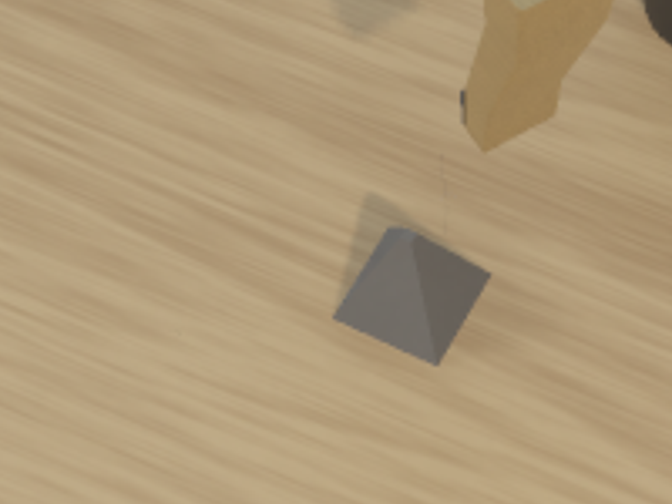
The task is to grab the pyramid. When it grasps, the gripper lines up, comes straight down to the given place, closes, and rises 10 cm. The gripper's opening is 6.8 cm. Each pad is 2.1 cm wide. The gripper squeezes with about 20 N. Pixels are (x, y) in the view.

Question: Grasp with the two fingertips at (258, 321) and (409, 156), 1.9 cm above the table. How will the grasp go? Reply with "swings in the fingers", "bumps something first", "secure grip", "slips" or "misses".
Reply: misses
